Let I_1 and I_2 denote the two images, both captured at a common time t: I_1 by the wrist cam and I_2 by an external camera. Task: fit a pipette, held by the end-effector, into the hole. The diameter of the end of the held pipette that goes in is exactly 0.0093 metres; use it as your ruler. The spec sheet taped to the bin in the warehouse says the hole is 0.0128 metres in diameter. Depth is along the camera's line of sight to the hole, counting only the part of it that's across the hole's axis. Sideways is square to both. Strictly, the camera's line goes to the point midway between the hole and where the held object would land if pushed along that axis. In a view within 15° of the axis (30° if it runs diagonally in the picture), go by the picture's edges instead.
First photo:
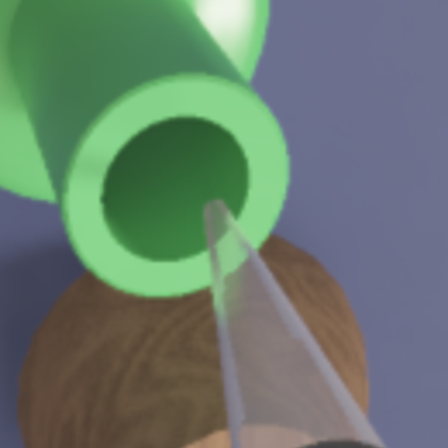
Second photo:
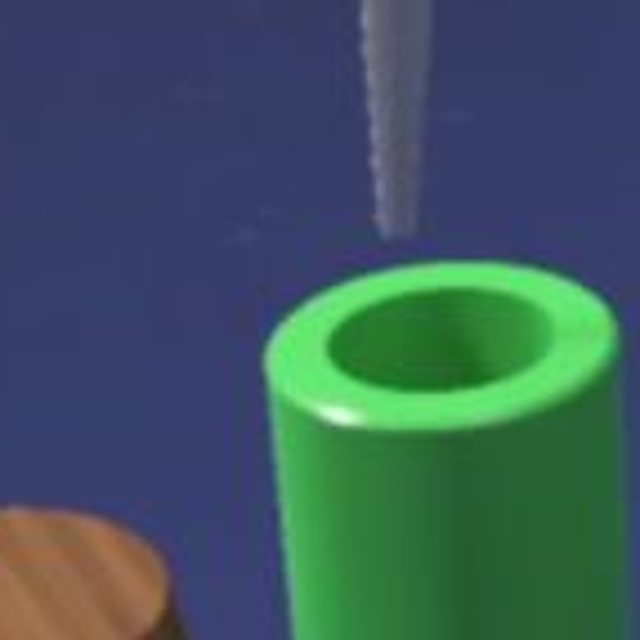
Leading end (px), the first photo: [214, 210]
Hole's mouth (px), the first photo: [174, 190]
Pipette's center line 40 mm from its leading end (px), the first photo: [286, 410]
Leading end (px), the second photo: [397, 230]
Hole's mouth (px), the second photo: [441, 339]
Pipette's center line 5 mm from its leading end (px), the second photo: [396, 141]
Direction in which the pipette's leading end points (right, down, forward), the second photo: [0.02, 0.80, 0.60]
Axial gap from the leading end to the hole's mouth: 7.0 mm
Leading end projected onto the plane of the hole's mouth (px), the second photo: [406, 349]
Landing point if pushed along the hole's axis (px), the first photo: [200, 184]
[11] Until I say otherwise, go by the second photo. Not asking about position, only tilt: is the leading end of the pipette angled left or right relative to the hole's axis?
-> Left
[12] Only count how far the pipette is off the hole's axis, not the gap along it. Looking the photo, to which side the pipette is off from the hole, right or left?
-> Left
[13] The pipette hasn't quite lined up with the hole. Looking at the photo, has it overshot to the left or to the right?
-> It has overshot to the left.
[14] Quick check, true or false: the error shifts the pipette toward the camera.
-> True
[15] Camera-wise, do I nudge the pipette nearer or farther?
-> farther
